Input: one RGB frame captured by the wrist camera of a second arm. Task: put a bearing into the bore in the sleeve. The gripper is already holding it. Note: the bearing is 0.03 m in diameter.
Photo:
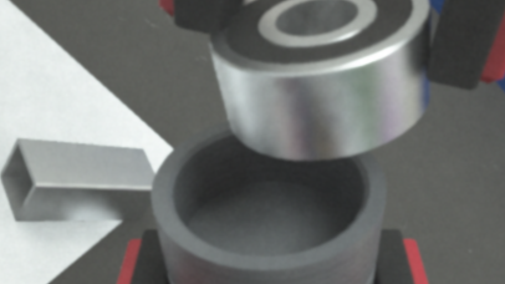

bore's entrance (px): [268, 182]
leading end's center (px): [326, 98]
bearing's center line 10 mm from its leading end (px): [318, 35]
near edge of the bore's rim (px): [264, 252]
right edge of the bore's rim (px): [365, 182]
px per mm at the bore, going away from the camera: 4.1
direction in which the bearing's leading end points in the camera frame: [0.17, 0.69, 0.70]
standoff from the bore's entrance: 11.4 mm
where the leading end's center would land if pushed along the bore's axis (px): [323, 159]
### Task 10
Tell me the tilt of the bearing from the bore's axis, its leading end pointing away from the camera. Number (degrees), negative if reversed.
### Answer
-2
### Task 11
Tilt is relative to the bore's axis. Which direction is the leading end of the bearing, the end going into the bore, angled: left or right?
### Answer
right
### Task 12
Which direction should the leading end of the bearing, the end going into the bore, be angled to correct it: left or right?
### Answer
left
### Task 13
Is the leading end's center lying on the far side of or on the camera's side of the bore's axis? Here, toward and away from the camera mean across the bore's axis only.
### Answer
far side
